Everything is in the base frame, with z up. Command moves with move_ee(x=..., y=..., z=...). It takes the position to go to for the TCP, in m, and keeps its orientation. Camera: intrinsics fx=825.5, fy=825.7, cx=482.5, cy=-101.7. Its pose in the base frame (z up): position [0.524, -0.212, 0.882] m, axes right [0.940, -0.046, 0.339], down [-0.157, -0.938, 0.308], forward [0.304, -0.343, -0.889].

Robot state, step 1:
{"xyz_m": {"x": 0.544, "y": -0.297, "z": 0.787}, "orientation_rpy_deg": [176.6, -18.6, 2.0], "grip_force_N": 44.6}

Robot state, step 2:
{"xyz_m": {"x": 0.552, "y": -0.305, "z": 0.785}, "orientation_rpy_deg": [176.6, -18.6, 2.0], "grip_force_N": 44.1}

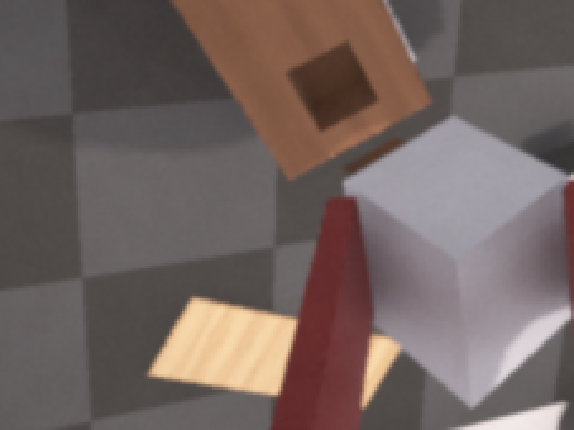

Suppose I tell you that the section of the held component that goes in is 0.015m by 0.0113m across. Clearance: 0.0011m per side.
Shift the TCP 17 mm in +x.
move_ee(x=0.569, y=-0.305, z=0.785)
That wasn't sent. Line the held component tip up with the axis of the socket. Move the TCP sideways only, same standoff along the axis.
move_ee(x=0.551, y=-0.303, z=0.785)
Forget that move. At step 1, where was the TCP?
{"x": 0.544, "y": -0.297, "z": 0.787}
